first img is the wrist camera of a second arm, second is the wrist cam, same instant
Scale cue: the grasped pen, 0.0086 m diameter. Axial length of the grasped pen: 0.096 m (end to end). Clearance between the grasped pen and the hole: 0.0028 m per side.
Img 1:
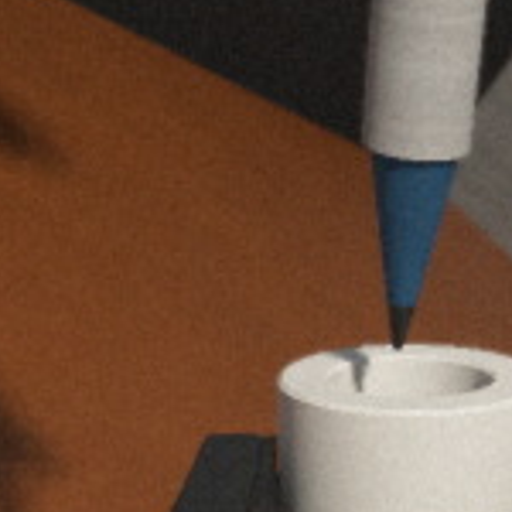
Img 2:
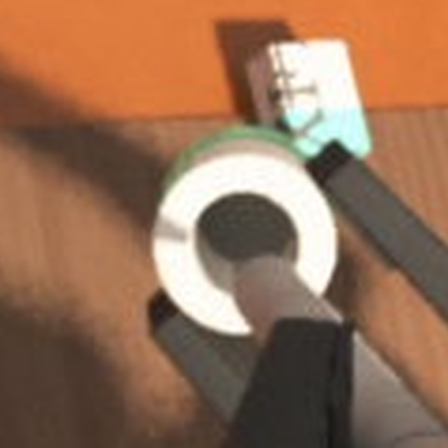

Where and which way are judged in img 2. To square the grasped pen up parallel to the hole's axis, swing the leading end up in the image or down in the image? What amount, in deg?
4.4° down

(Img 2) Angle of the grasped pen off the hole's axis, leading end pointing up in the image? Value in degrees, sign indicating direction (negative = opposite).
4.4

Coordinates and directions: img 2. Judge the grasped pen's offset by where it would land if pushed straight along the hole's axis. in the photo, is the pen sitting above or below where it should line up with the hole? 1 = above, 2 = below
2

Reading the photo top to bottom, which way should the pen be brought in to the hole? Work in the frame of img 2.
Toward the top

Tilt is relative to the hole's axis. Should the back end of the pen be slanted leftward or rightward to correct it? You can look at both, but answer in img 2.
It should be slanted leftward.

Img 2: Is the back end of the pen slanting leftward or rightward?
It slants rightward.
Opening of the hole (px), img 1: (411, 375)
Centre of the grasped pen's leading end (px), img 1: (397, 348)
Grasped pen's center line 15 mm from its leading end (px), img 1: (412, 176)
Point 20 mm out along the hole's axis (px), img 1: (413, 137)
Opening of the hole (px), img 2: (243, 245)
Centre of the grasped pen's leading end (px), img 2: (243, 262)
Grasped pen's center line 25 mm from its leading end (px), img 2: (278, 306)
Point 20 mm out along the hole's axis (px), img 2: (241, 265)
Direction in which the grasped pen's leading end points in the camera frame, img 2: [-0.28, -0.30, 0.91]
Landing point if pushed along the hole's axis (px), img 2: (244, 259)
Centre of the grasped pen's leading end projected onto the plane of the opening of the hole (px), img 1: (397, 379)
